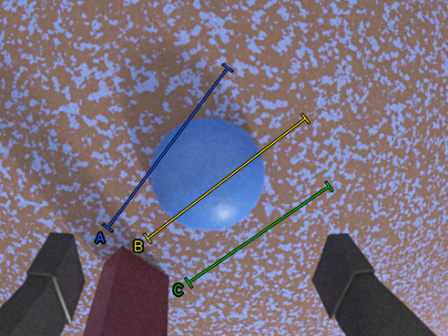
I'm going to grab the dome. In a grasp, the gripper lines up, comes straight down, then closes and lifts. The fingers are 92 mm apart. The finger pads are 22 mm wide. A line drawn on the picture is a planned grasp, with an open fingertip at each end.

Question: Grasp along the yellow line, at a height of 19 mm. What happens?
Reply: It slips out of the fingers as they lift.
